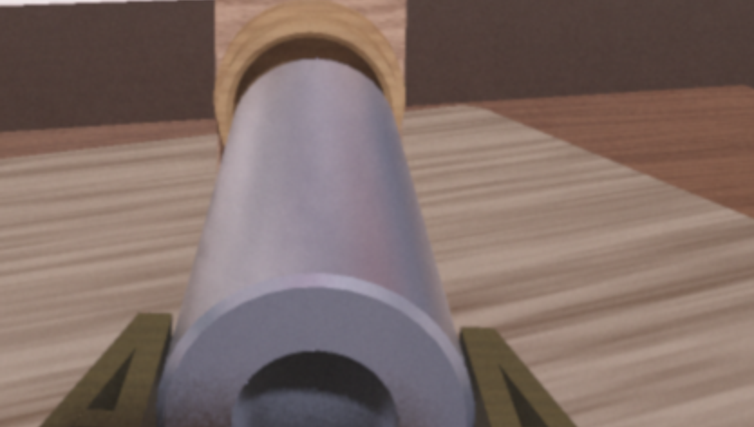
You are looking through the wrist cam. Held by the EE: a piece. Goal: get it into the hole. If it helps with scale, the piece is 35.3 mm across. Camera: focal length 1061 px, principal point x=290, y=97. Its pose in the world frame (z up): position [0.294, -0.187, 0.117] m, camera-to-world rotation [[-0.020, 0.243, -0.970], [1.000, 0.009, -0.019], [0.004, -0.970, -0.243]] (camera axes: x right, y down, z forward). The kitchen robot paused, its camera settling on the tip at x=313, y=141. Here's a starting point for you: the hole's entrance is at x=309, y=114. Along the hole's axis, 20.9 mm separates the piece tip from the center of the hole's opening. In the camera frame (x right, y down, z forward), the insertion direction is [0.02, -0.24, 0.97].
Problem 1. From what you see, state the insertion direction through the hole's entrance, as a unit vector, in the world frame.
[-1.00, 0.00, 0.00]
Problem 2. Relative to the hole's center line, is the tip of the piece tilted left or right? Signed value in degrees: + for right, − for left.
0
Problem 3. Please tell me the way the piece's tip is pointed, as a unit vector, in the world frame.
[-1.00, 0.00, 0.00]
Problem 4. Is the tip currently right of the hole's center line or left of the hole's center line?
right
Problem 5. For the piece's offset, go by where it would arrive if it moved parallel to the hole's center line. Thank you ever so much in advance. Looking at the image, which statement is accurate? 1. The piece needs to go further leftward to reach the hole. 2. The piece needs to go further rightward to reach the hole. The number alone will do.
1
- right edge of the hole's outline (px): x=386, y=114
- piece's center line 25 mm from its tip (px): x=313, y=179
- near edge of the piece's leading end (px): x=314, y=59
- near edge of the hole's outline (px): x=309, y=38
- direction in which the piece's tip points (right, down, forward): [0.02, -0.24, 0.97]
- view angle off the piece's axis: 16°
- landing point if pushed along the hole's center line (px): x=313, y=115
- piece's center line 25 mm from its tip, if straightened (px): x=313, y=179
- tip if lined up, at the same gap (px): x=309, y=140
